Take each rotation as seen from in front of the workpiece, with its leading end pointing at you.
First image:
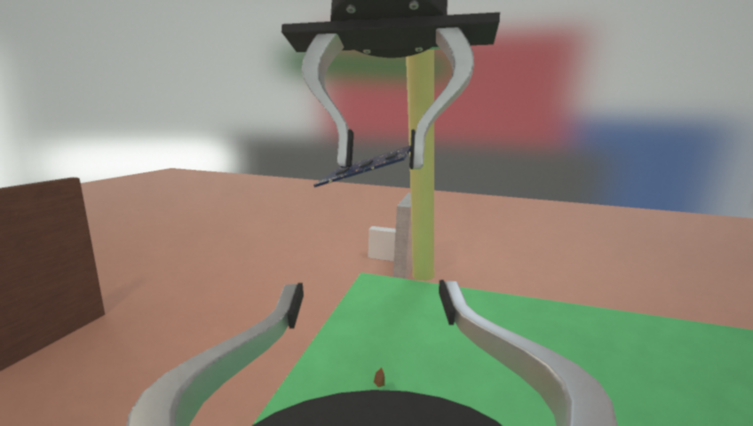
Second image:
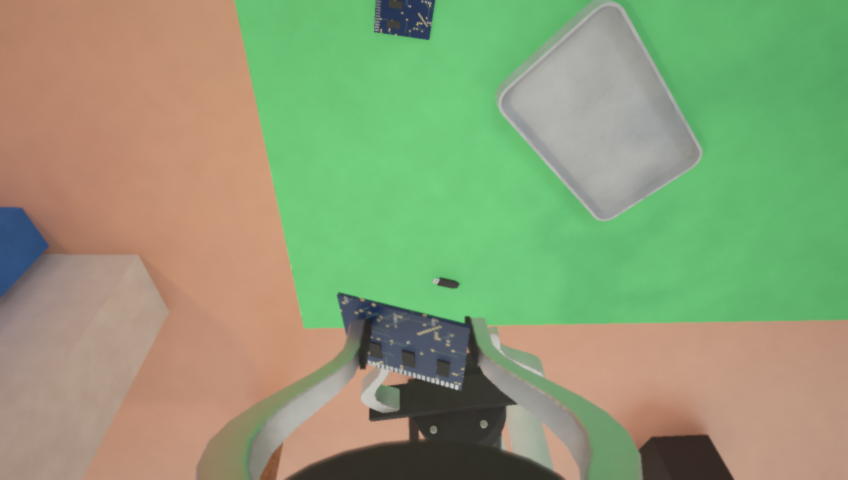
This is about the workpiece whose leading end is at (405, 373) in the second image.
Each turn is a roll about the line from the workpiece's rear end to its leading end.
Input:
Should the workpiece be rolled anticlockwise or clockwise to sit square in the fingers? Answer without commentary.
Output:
Clockwise
